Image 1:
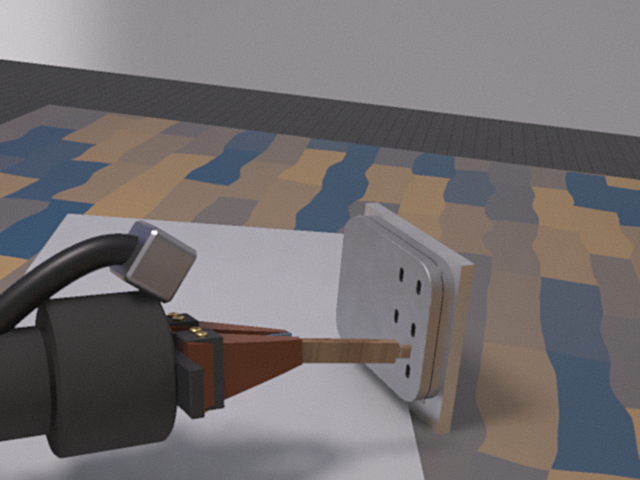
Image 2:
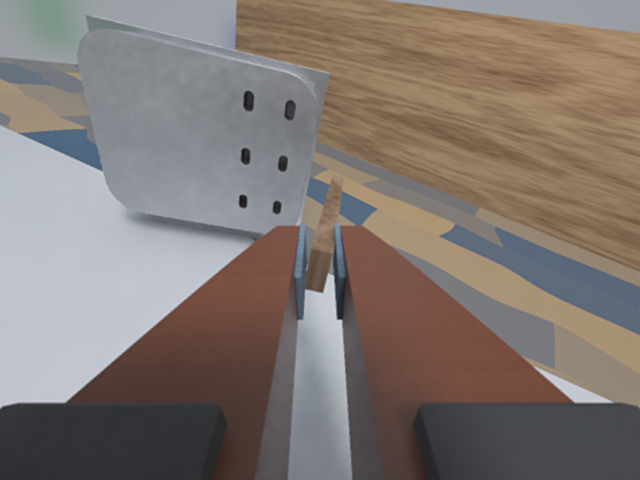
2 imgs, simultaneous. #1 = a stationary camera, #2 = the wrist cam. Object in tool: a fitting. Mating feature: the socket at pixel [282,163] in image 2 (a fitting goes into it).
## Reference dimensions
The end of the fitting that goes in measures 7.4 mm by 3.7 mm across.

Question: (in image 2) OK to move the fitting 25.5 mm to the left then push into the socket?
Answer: No. Tilt the fitting's rear end 7° to the right and 5° away from the viewer, pivoting on its tip. Then make that move, and push it straight in.
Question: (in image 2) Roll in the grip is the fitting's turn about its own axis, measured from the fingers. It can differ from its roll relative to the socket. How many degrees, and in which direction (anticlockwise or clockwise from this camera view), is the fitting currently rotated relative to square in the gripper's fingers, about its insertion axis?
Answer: 11°, clockwise
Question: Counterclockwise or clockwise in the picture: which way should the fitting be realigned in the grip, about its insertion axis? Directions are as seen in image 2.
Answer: counterclockwise
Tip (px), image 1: (409, 351)
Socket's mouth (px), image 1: (413, 330)
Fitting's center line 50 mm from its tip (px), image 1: (314, 350)
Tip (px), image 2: (336, 183)
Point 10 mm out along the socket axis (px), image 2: (280, 170)
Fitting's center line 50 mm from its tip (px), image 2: (325, 234)
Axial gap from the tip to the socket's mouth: 17.6 mm
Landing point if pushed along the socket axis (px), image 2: (334, 169)
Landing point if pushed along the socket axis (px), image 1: (439, 347)
